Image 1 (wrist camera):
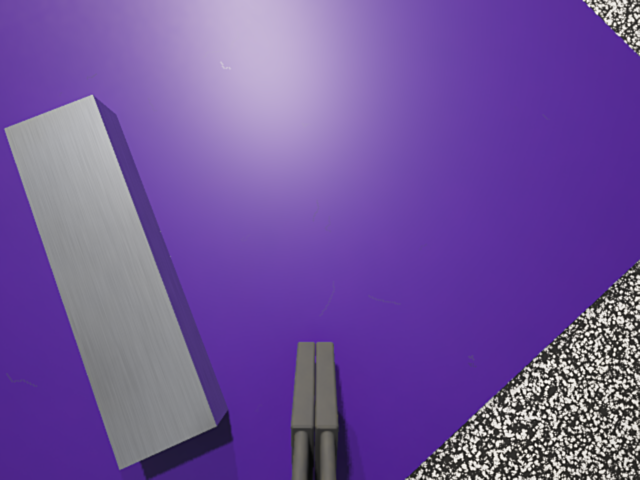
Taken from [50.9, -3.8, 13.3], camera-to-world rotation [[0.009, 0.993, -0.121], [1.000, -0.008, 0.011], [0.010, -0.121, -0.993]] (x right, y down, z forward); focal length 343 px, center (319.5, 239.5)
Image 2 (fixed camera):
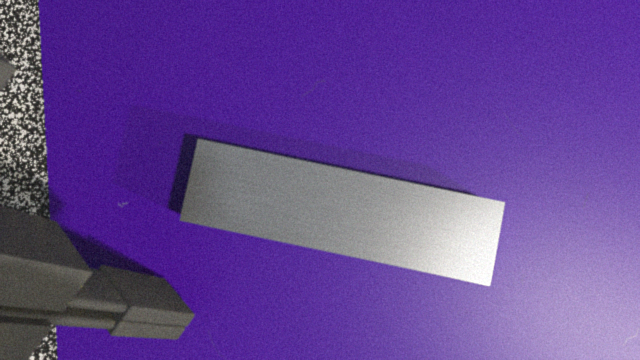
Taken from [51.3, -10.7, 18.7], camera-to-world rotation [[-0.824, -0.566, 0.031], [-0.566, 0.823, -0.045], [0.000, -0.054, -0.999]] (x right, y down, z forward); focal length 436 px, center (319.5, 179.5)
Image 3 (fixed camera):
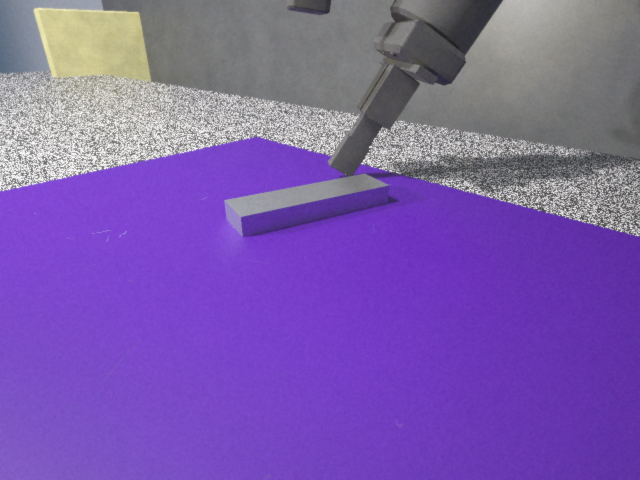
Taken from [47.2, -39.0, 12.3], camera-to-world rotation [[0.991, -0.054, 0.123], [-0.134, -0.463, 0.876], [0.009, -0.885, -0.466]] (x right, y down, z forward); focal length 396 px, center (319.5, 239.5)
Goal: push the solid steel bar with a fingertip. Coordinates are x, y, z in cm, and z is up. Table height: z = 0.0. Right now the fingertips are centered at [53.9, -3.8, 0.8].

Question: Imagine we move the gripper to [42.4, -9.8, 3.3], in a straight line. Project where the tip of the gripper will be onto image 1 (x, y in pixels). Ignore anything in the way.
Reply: [125, 13]

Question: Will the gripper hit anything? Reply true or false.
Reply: false

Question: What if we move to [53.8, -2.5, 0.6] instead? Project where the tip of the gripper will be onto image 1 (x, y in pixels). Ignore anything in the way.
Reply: [352, 363]

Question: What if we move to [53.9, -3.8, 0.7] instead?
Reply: [315, 367]
